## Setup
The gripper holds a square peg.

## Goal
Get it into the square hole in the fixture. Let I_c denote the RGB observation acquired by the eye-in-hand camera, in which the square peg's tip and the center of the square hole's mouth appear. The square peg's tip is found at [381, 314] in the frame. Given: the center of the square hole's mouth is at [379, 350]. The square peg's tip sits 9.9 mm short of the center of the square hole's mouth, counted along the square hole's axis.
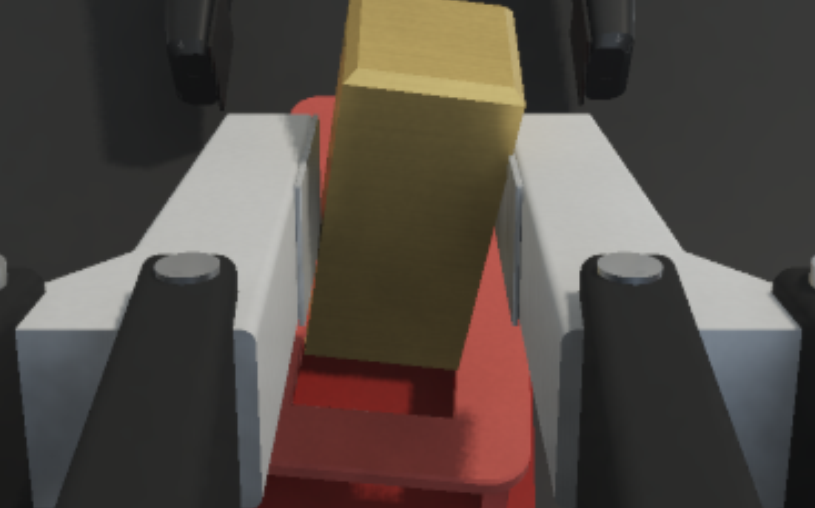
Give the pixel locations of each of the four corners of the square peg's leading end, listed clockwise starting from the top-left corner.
[322, 263], [442, 277], [445, 368], [314, 354]
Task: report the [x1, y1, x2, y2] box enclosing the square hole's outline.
[291, 290, 459, 417]
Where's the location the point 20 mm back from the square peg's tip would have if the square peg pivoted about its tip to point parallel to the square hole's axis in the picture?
[389, 182]
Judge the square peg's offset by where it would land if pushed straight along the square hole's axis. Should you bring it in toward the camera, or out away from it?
Out away from it
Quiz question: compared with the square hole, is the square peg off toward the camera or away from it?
Toward it
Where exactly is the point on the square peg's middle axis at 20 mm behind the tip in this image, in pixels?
[406, 184]
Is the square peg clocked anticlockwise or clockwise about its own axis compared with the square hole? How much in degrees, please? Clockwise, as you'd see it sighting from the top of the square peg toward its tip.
anticlockwise, 4°
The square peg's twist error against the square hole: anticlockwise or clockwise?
The twist error is anticlockwise.
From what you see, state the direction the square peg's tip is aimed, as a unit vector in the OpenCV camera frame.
[-0.15, 0.80, 0.58]
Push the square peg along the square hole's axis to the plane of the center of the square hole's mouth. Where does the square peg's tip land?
[378, 371]
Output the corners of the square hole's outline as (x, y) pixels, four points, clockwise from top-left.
[312, 290], [459, 302], [453, 417], [291, 402]
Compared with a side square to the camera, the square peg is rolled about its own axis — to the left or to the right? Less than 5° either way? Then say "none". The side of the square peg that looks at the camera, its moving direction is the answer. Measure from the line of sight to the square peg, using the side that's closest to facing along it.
right
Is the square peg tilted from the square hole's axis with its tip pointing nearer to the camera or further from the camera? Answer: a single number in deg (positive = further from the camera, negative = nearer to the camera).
0
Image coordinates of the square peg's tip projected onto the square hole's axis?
[382, 292]
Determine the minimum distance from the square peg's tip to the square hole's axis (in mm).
3.6 mm
